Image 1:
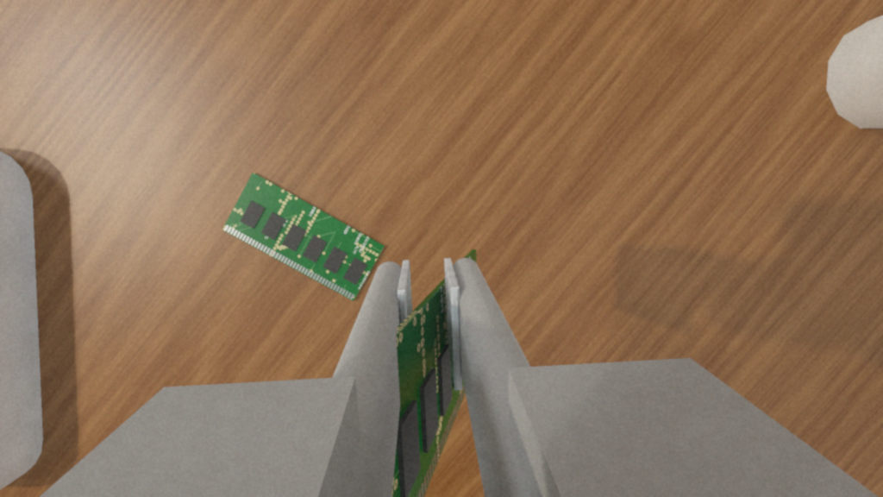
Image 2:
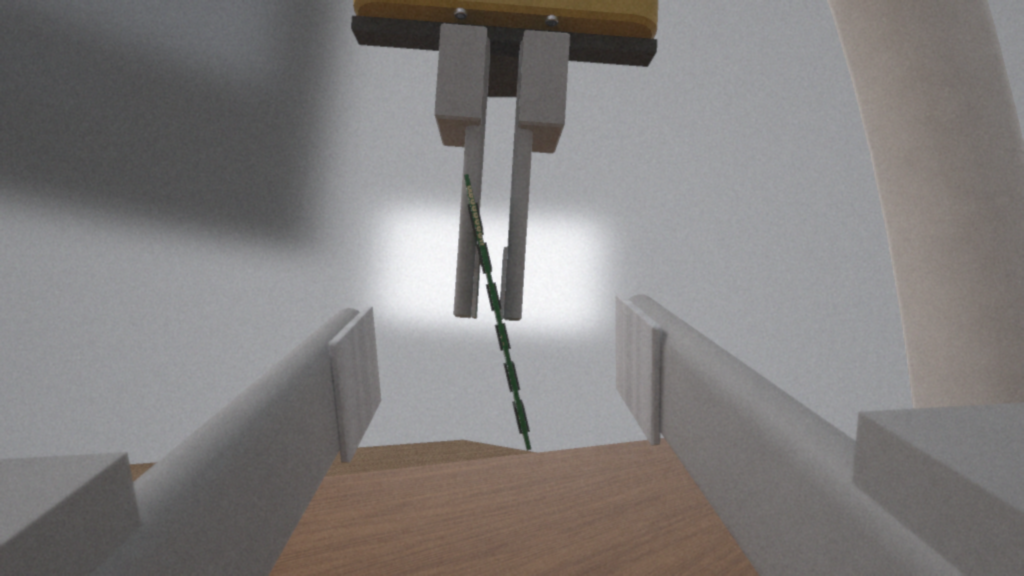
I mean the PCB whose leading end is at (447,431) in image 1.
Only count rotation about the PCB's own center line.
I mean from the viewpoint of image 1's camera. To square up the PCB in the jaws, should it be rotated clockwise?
No
